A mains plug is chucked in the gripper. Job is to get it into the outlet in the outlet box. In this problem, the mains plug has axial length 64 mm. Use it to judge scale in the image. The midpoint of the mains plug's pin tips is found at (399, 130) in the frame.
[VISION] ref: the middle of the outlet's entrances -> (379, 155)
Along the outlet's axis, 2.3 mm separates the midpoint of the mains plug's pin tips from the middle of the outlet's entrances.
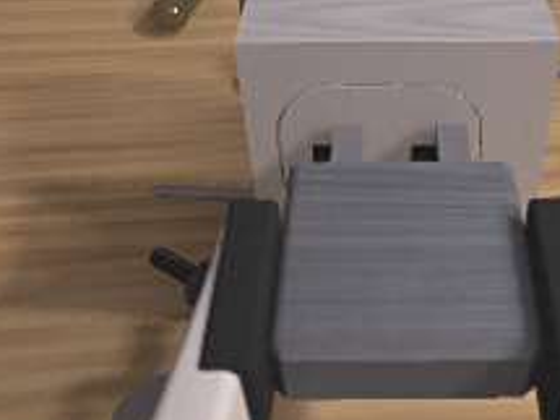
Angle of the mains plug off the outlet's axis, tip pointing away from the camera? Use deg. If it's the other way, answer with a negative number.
-5
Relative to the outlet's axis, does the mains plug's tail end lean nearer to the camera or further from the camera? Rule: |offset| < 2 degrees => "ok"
further
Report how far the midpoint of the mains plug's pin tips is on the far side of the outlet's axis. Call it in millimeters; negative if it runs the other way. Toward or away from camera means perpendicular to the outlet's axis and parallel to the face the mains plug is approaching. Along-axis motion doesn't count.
-8.1
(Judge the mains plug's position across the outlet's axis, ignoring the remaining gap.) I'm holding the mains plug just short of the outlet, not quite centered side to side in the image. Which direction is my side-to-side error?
Rightward.
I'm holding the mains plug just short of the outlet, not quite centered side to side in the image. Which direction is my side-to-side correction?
Leftward.
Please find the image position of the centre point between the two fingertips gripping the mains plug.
(402, 236)
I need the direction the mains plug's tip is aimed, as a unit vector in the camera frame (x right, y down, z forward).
[-0.01, -0.73, 0.68]
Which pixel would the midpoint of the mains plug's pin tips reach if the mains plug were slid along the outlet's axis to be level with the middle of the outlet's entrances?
(399, 124)
